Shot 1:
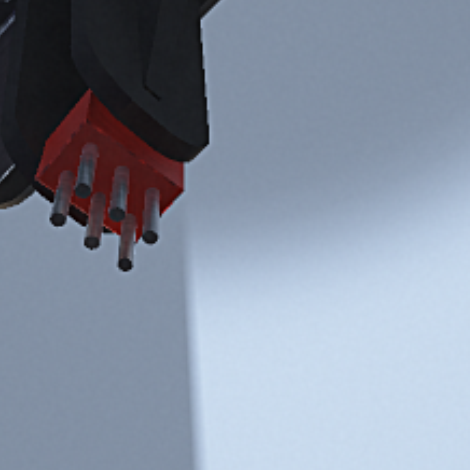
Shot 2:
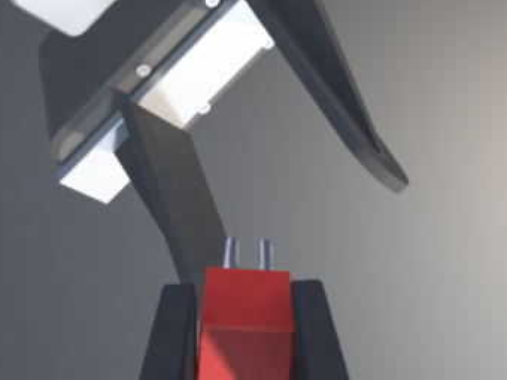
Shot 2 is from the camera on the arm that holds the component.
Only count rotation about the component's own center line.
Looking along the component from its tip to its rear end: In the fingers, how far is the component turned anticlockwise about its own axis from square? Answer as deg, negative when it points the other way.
4
